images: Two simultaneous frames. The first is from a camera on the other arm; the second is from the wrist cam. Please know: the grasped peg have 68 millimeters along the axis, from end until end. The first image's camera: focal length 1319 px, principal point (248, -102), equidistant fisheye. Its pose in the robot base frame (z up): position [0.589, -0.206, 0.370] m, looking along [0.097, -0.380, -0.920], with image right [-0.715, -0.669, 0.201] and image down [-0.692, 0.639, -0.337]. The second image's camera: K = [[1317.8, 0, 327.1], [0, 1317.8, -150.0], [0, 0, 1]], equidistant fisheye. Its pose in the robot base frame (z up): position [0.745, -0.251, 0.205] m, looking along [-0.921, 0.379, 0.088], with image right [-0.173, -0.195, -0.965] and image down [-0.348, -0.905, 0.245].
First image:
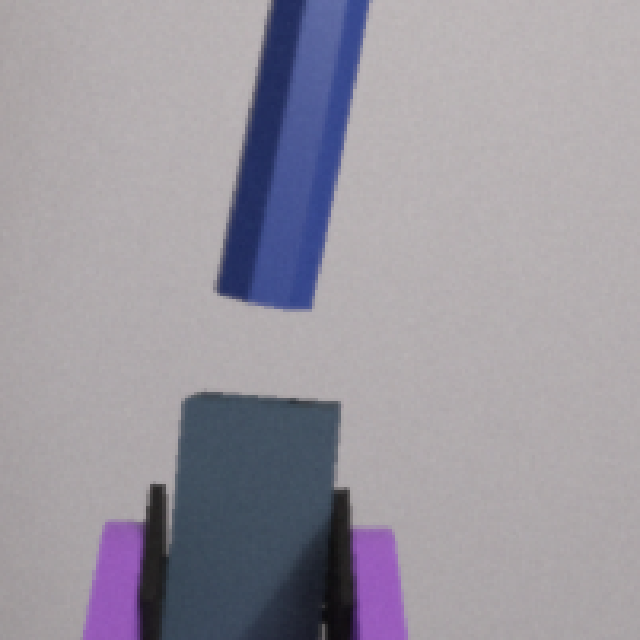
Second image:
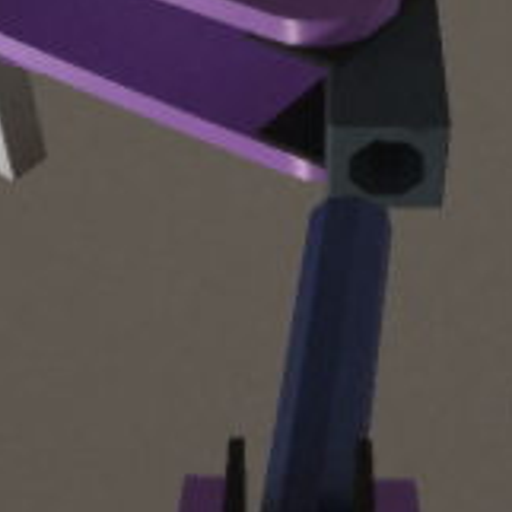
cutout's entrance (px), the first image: (266, 399)
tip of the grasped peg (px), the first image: (262, 300)
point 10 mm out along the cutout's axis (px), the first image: (273, 312)
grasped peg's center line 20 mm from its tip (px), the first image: (297, 120)
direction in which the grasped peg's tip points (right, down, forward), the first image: [-0.19, 0.96, -0.19]
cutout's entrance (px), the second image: (387, 169)
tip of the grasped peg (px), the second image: (351, 220)
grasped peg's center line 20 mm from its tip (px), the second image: (333, 346)
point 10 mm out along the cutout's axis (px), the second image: (390, 220)
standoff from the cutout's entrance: 11 mm
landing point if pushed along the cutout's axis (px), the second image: (350, 163)
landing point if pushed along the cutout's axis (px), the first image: (253, 401)

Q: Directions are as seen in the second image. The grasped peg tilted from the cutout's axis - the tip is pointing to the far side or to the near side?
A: near side

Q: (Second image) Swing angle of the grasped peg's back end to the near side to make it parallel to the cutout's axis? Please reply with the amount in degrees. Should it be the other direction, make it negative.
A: 6

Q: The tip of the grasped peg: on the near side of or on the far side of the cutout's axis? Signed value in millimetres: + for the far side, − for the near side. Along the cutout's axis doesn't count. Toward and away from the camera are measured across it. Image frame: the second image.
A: -1

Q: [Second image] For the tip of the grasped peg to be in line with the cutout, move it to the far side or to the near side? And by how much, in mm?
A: 1 mm to the far side

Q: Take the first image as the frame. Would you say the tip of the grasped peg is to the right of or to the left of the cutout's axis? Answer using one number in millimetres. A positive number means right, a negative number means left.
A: -1
